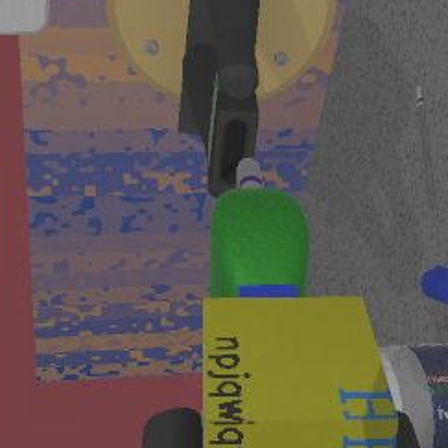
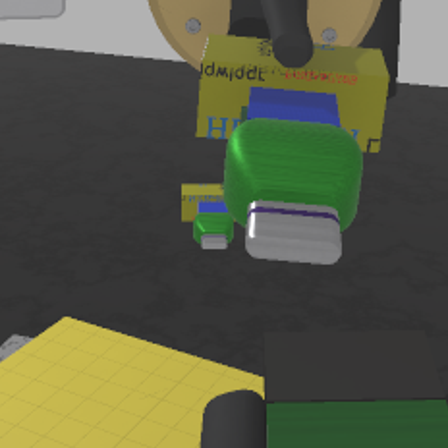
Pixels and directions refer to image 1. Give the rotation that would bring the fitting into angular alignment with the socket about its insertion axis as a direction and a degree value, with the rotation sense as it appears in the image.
clockwise 5 deg

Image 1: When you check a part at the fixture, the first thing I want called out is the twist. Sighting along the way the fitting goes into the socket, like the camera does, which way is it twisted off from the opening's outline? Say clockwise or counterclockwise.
counterclockwise

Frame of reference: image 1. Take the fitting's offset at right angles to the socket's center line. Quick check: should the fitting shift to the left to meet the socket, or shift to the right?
It should shift to the left.

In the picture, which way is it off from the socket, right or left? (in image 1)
right

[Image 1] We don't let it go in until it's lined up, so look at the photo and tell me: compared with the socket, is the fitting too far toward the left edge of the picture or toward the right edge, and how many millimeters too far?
Toward the right edge, 1.8 mm

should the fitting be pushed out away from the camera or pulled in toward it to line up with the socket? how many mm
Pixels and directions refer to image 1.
pushed out away from the camera, 4.4 mm

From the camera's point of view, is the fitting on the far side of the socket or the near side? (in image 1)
The near side

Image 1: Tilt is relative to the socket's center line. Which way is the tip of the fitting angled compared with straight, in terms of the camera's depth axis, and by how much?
Toward the camera, 3°

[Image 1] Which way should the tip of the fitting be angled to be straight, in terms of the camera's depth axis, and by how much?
Away from the camera, 3°

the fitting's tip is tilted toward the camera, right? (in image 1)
yes
